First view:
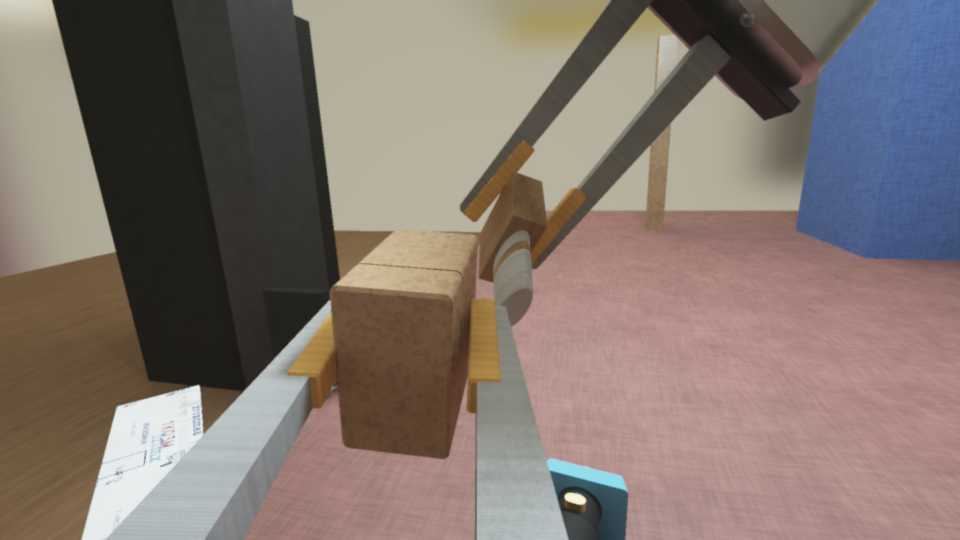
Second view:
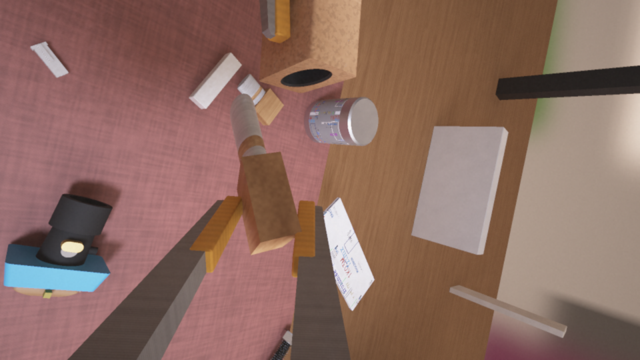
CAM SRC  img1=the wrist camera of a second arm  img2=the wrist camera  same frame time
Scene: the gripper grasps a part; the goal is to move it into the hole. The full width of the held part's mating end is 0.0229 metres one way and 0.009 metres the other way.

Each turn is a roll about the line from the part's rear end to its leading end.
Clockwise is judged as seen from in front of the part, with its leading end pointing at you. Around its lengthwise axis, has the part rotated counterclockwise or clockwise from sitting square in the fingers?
counterclockwise
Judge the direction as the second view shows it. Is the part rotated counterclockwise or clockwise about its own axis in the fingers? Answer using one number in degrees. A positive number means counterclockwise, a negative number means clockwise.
-14
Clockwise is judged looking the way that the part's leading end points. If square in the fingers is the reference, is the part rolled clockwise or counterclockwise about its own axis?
clockwise
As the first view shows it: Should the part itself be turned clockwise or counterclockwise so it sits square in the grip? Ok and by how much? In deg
14° clockwise
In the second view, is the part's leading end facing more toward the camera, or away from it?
away
